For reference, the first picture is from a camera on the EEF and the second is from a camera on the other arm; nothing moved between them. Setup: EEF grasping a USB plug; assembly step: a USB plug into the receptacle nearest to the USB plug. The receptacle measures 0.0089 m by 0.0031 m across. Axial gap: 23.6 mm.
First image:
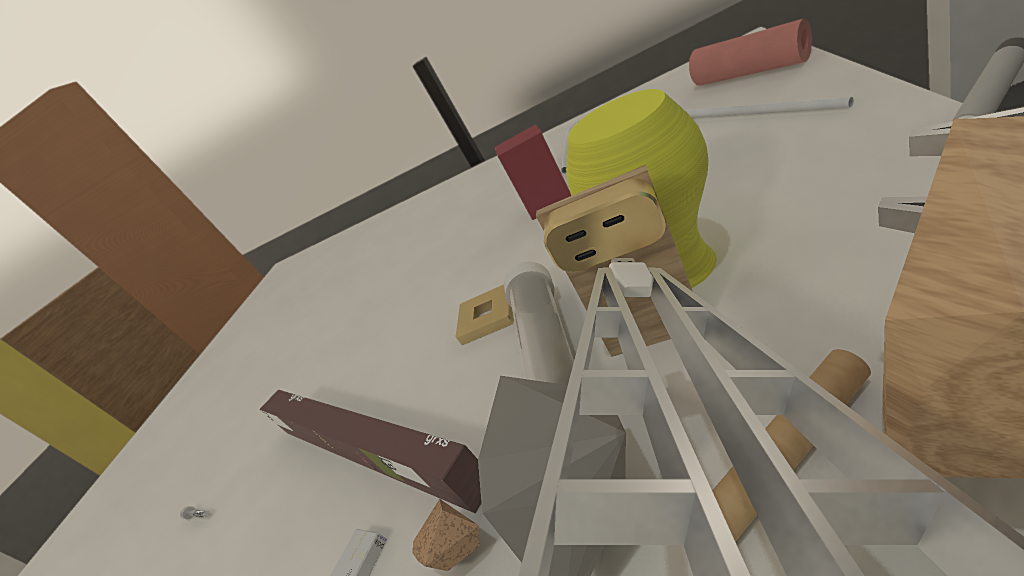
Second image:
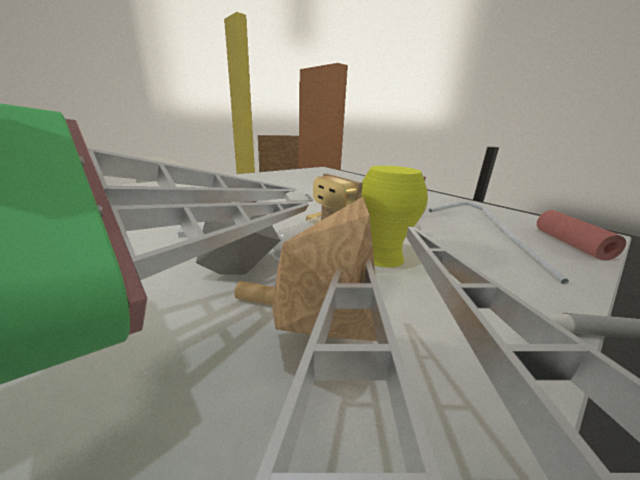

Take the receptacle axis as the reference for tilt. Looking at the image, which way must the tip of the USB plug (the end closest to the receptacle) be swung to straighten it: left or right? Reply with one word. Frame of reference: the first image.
right
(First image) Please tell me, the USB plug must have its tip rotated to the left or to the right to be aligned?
To the right.
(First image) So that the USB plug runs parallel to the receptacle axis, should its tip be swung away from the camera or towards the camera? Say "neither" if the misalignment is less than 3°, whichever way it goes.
Towards
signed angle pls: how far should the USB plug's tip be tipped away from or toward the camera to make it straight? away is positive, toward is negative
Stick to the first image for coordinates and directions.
-9°
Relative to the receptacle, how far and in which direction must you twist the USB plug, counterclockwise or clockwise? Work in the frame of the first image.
Twist it 27° counterclockwise.
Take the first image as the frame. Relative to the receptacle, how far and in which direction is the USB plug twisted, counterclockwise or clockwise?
It's twisted 27° clockwise.
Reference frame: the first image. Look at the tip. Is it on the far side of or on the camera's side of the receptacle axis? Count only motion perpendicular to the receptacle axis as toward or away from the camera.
Far side
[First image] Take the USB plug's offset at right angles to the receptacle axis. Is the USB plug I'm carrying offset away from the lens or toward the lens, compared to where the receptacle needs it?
It's offset away from the lens.
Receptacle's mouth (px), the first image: x=613, y=221
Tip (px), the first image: x=622, y=261
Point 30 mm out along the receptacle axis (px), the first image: x=621, y=263
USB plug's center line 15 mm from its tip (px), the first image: x=631, y=279
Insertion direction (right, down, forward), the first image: [0.06, -0.59, 0.81]
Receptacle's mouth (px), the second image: x=332, y=190
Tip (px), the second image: x=310, y=197
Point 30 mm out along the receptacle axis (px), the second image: x=303, y=194
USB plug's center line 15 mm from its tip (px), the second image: x=296, y=198
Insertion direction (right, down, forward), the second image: [0.78, -0.21, 0.59]
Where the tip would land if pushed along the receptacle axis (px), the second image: x=331, y=194
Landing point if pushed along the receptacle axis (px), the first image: x=616, y=228
